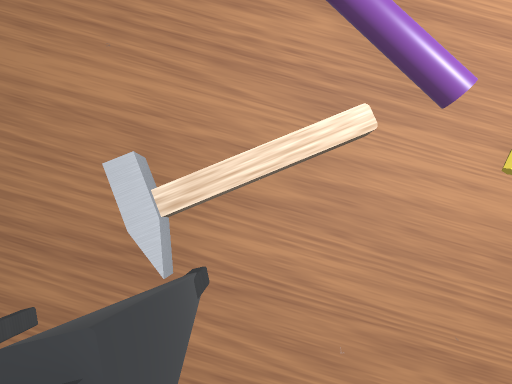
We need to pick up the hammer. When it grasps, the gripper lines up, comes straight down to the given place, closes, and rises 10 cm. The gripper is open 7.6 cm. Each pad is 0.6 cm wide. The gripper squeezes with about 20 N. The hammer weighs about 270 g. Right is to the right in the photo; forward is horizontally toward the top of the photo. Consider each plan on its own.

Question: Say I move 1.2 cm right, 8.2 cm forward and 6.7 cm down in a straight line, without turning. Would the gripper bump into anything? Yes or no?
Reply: Yes

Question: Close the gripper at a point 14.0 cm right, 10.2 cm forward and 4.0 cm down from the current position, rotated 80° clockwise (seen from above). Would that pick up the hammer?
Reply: No.

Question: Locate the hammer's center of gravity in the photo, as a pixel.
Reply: [156, 200]
